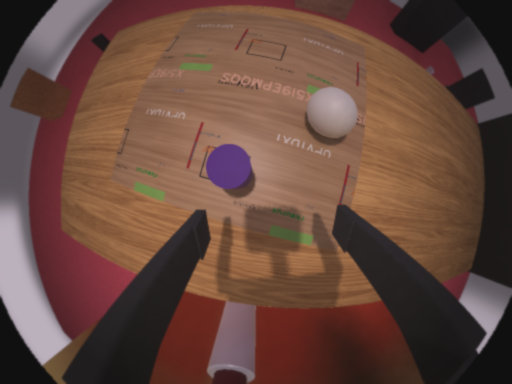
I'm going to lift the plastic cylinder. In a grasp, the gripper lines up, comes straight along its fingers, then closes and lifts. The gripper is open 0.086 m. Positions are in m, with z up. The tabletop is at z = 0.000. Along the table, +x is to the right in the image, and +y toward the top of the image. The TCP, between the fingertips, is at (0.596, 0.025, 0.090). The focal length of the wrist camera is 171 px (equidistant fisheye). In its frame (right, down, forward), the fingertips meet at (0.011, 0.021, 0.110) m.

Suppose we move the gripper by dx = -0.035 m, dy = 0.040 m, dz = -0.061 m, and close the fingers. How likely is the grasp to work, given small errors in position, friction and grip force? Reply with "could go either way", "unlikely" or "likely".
likely
